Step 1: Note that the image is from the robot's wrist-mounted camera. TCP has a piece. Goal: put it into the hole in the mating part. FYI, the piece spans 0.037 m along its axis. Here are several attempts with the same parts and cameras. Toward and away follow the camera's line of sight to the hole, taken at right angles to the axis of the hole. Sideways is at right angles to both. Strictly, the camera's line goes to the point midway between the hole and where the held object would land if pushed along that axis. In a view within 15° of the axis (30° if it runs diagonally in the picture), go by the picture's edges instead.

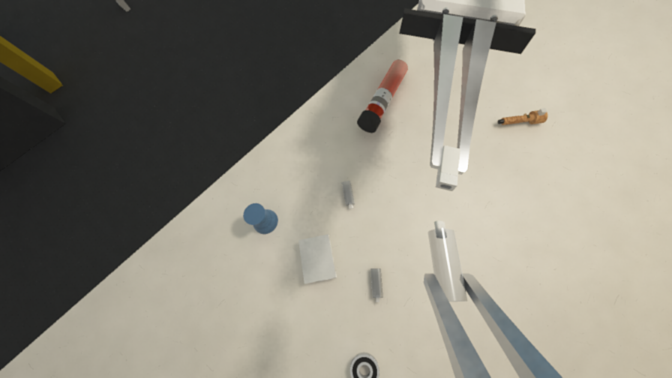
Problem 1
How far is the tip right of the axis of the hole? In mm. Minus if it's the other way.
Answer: -1.3
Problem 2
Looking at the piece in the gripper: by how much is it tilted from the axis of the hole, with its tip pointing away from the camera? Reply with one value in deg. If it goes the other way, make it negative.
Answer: -5
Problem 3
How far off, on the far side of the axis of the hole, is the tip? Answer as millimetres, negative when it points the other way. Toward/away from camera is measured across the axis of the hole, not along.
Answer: -0.8
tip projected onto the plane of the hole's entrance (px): [443, 185]
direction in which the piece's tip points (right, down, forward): [0.01, -0.90, 0.43]

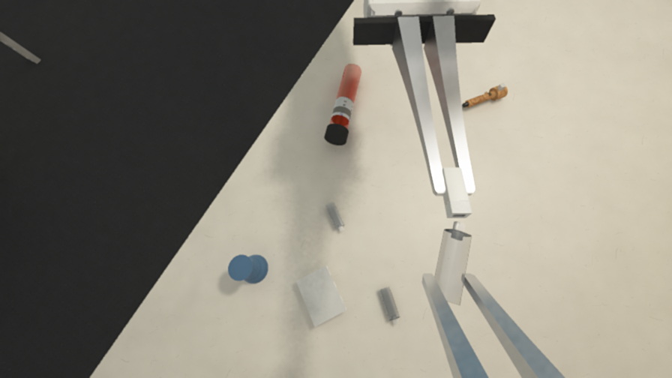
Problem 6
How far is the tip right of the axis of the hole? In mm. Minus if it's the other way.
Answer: -0.5
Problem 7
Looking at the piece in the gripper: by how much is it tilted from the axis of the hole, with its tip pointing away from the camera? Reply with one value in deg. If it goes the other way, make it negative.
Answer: -1
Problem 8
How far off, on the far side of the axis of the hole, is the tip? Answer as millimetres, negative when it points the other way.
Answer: +6.0
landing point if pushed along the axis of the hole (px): [458, 219]
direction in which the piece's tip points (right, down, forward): [0.30, -0.92, 0.26]

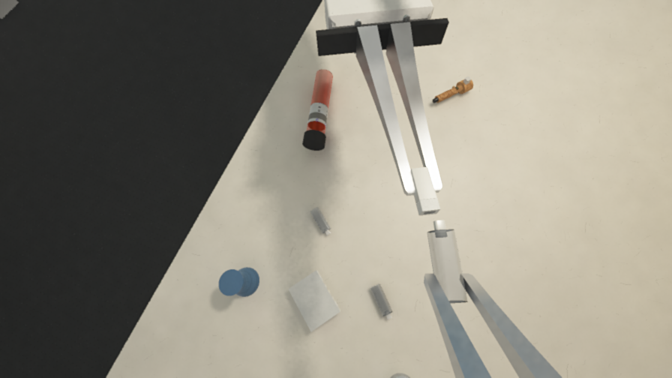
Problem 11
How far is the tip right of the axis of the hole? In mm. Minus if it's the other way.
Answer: +3.1
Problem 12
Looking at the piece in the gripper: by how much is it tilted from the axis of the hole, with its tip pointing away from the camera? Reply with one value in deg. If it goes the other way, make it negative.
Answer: -6
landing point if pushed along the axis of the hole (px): [436, 211]
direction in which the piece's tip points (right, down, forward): [-0.05, -0.95, 0.30]

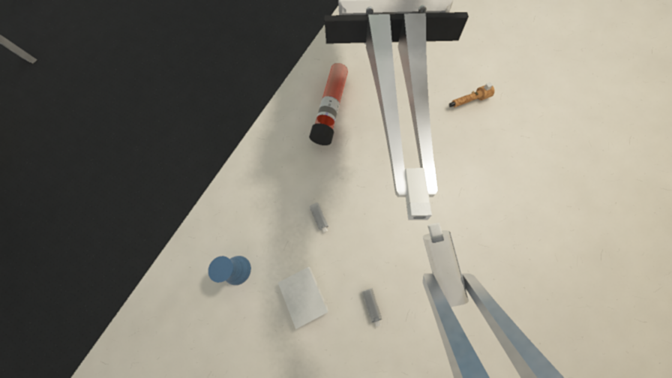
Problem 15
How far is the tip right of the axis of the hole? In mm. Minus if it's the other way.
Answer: +5.5
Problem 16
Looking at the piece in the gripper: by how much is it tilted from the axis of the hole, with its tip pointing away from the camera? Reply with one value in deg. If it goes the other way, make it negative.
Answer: -31
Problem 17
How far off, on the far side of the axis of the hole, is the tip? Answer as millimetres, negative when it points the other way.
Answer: +3.2
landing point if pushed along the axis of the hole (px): [432, 218]
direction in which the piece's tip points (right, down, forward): [-0.27, -0.96, -0.04]

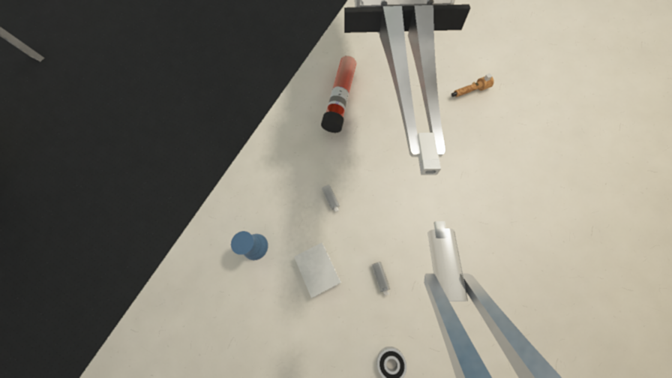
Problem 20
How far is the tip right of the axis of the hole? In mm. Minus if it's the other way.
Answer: 0.0
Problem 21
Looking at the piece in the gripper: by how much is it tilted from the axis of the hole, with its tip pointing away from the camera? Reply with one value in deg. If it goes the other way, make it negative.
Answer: 0
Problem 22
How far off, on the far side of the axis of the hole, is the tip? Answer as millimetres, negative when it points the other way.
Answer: 0.0
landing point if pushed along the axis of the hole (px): [430, 172]
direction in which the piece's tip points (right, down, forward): [0.01, -0.90, 0.43]

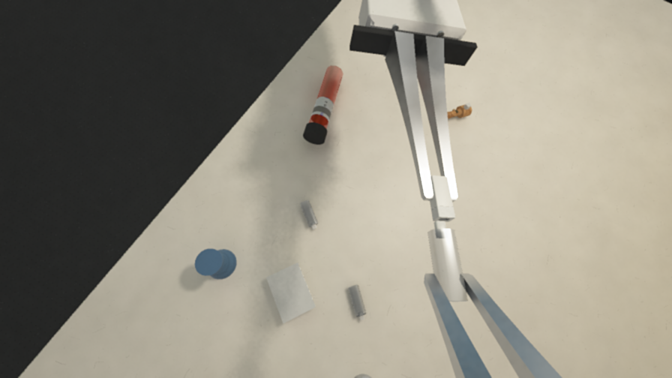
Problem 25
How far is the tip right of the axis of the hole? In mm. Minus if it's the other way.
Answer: -2.4
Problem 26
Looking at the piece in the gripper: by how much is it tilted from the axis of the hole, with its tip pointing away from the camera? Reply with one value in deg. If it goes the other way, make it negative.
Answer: 0
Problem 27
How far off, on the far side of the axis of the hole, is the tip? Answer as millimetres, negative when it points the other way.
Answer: -5.9
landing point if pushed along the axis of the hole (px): [438, 216]
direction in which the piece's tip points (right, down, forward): [0.01, -0.90, 0.43]
